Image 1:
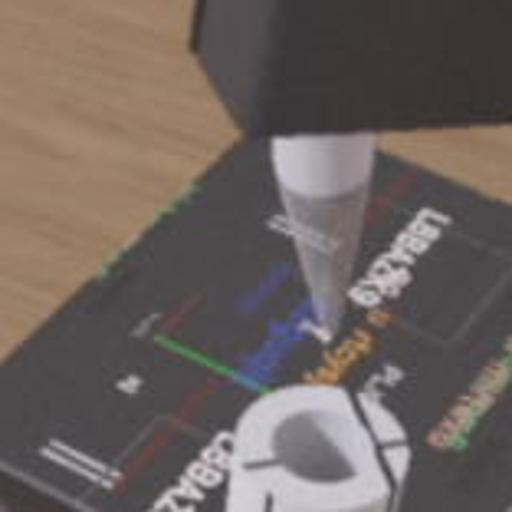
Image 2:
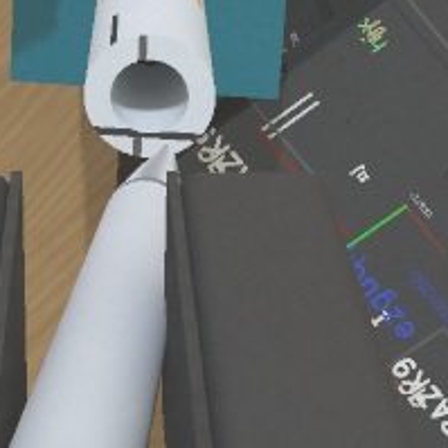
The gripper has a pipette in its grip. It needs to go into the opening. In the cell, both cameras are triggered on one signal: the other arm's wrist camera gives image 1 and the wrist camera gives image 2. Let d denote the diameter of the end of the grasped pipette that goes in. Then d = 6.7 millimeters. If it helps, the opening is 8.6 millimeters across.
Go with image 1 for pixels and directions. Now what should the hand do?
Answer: Tilt the pipette's back end 7° right and 11° away from the camera, pivoting on its tip. Move the pipette 0.8 mm right and 1.6 mm toward the camera. Then slide it straight in.
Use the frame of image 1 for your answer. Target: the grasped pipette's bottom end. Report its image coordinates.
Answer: (330, 326)
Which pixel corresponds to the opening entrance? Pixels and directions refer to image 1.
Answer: (321, 446)
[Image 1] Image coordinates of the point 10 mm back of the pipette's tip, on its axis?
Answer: (326, 240)
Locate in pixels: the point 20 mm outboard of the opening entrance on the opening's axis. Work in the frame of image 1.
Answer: (352, 255)
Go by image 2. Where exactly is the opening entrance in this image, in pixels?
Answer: (149, 96)
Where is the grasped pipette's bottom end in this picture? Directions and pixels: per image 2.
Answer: (167, 151)
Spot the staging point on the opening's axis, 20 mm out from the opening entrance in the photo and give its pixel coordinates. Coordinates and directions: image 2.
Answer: (148, 199)
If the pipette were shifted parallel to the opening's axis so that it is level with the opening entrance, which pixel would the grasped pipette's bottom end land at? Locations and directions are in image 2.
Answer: (165, 96)
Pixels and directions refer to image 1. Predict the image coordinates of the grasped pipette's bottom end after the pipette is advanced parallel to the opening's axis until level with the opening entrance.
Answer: (314, 431)
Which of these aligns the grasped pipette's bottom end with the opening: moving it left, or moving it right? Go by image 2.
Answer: left
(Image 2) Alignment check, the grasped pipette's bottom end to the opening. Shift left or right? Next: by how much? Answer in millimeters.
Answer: left, 1.8 mm
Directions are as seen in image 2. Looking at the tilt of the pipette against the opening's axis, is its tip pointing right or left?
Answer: right
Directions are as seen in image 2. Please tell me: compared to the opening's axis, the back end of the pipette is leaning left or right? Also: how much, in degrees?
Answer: left, 6°
